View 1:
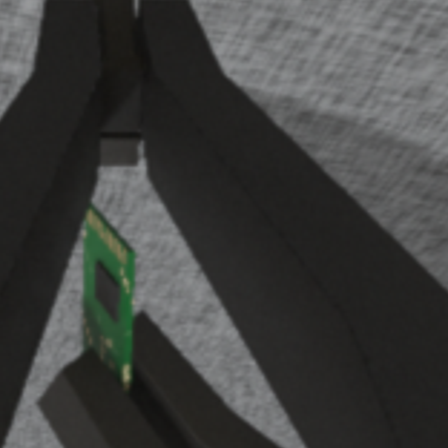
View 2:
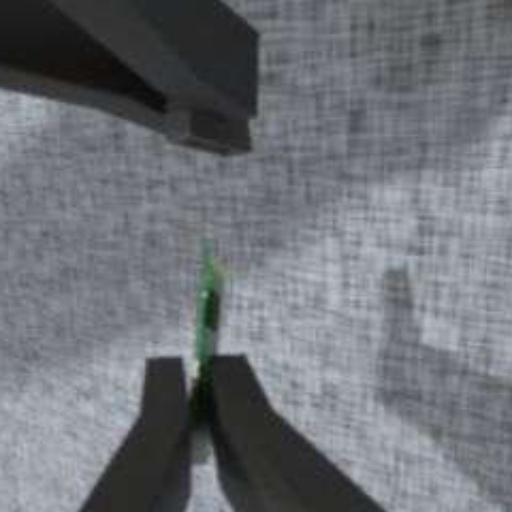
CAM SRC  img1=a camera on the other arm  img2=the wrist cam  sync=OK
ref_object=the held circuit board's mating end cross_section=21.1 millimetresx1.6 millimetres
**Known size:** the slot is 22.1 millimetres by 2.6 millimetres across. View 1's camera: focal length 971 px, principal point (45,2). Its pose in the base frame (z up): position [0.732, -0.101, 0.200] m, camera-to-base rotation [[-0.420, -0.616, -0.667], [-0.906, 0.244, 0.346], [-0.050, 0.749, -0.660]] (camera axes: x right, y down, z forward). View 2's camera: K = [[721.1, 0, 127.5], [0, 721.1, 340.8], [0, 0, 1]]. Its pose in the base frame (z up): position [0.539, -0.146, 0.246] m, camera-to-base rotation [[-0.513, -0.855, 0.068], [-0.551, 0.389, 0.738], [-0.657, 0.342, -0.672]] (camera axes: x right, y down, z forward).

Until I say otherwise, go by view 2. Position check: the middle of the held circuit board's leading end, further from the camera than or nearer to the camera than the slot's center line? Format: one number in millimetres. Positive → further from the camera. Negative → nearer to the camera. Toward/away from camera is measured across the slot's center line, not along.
-0.2
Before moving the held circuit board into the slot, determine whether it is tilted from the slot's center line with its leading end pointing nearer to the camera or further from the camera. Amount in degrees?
10° further
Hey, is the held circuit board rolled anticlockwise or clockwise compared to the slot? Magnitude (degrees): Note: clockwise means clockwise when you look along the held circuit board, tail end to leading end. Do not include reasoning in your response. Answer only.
23° clockwise
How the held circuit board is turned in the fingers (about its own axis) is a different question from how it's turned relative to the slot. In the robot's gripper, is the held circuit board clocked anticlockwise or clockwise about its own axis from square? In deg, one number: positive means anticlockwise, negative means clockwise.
17
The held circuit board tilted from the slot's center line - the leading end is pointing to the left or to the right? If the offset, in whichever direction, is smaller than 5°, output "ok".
right
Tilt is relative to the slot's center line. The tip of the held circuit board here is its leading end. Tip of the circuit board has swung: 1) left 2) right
2
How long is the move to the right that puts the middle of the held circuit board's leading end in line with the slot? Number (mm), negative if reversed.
-0.2
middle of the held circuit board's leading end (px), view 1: (109,225)
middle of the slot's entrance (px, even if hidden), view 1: (112,121)
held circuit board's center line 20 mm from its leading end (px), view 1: (106,303)
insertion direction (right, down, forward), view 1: [0.00, -0.85, -0.52]
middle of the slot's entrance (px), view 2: (210,148)
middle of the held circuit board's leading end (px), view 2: (215,256)
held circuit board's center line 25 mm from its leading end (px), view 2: (206,352)
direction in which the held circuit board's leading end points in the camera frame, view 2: [0.10, -0.99, 0.12]
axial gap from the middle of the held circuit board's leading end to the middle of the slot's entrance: 28.0 mm
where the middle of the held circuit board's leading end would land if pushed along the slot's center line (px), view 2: (211,148)
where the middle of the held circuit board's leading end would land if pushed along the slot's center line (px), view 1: (114,121)
